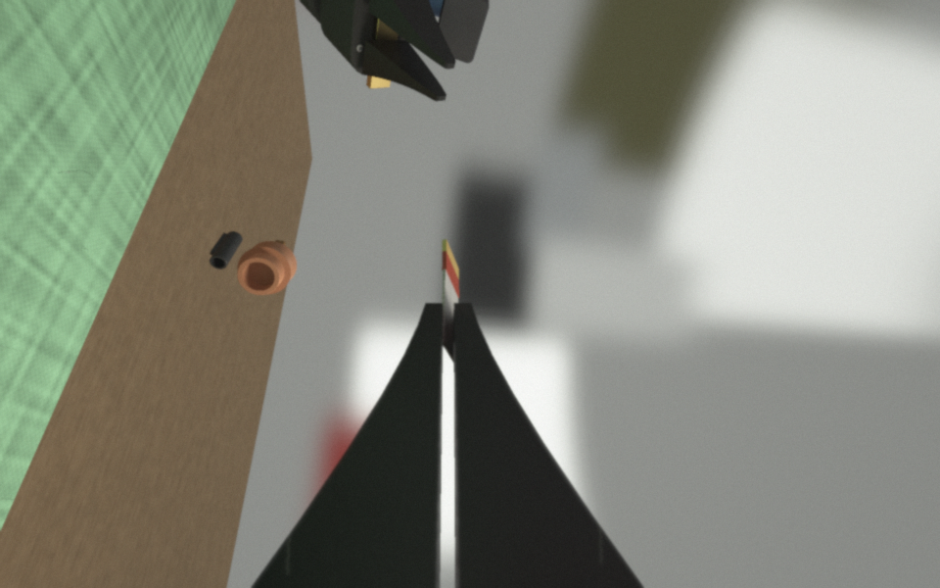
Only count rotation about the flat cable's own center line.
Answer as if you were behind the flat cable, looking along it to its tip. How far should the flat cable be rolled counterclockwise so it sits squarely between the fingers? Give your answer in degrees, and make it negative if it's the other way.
-16
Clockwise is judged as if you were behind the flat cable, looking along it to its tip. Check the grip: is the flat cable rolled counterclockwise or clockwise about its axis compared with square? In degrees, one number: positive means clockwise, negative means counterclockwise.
-16
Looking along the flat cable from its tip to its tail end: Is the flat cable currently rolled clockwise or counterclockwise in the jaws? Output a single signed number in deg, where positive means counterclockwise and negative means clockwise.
-16
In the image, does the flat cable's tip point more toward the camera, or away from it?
Away
